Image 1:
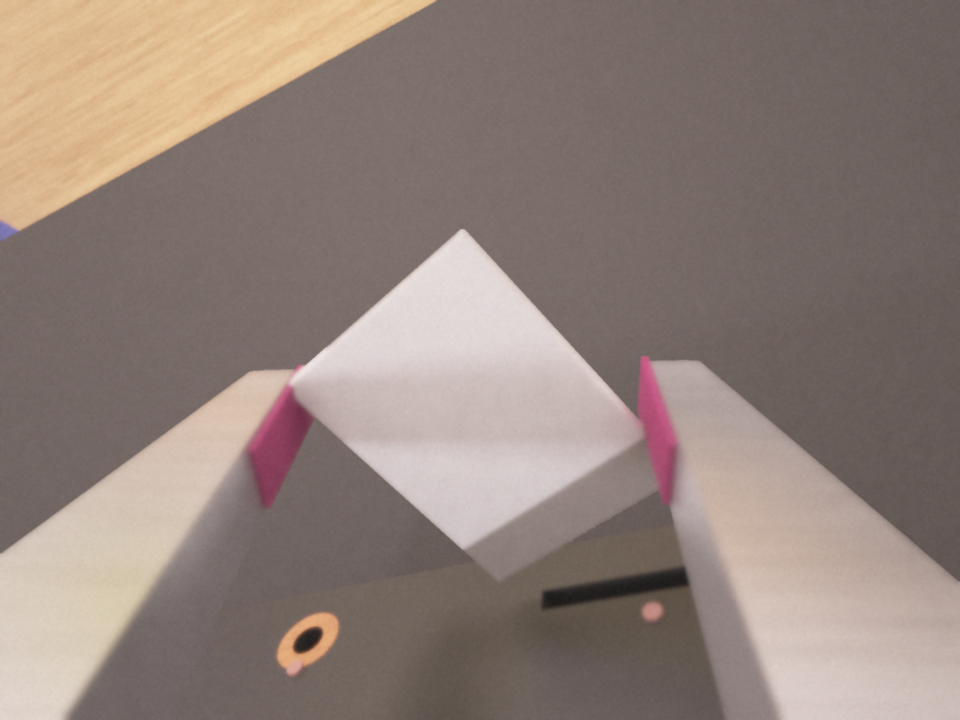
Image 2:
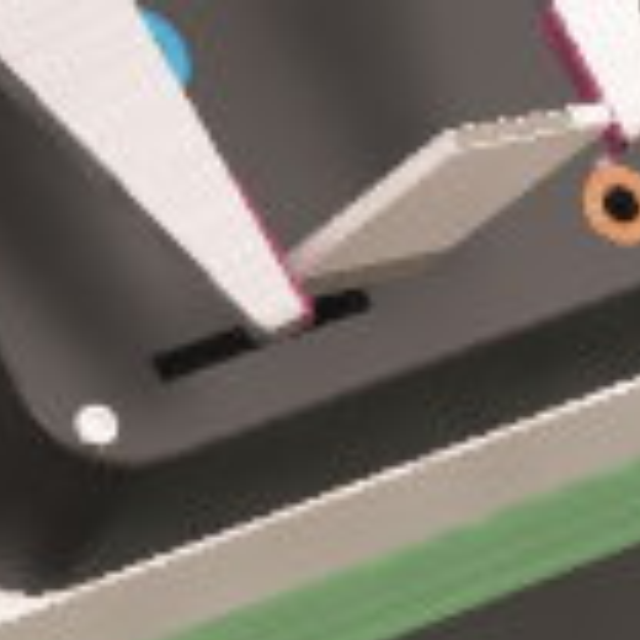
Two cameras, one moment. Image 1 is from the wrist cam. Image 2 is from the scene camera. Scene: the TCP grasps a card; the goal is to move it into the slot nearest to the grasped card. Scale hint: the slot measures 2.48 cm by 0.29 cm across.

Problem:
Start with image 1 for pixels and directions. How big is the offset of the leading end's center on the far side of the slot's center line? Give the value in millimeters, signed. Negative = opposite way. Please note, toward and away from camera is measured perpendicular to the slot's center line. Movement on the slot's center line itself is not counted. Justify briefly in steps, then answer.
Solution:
Image 1: leading end at [585, 527], slot at [649, 582]
Image 2: leading end at [329, 283], slot at [263, 332]
Let g be the gap along the axis, d the offset away from image 1's camera, and s the offset to the right in image 1
s ≈ -4.4 mm
In image 1 it looks 7.1 mm out along the axis: 0.7 g + 0.71 d + 0.03 s = 7.1
In image 2 it looks 2.2 mm across the axis (right is positive): 0.96 d - 0.29 s = 2.2
Solving: g = 9.4 mm, d = 1.0 mm
Final answer: +1.0
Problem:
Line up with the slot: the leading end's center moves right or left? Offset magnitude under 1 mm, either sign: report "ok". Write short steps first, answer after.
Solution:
Leading end at [585, 527], slot at [649, 582]
Gap along the axis ≈ 9.2 mm
Pushed straight in, it lands at [609, 588]
Its miss has a component of 40.0 px left
Scale that way ≈ 9.11 px/mm
Offset = 40.0 / 9.11 = 4.4 mm
Final answer: Right
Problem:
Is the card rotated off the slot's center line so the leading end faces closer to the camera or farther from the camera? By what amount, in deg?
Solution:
Closer, 5 degrees
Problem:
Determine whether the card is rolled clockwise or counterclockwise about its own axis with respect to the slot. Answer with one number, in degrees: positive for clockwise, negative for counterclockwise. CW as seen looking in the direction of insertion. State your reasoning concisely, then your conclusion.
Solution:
Across its leading end, its midline runs from [500, 575] to [681, 471]
Matched to the slot, that would run from [500, 575] to [681, 471]
So it's rolled about 0°
Final answer: 0
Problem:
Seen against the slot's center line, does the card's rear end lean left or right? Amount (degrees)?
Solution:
Left, 21 degrees
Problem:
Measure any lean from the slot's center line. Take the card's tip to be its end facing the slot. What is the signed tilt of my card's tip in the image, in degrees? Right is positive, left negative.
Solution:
21°
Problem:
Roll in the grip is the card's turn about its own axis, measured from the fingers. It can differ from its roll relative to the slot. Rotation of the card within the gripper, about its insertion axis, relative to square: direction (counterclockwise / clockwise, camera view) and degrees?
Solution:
clockwise, 5°
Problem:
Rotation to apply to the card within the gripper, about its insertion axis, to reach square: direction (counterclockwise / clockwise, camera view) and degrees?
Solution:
counterclockwise, 5°
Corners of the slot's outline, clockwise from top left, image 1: [542, 590], [764, 552], [771, 572], [541, 610]
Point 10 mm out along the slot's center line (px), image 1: [625, 513]
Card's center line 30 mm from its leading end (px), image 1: [383, 328]
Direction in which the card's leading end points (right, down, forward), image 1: [0.67, 0.69, 0.27]
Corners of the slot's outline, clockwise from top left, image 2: [150, 357], [361, 282], [373, 308], [162, 383]
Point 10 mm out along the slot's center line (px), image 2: [293, 293]
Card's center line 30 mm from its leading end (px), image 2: [520, 135]
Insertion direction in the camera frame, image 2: [-0.36, 0.17, 0.92]
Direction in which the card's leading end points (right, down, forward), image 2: [-0.64, 0.30, 0.70]
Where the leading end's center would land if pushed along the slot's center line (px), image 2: [301, 319]
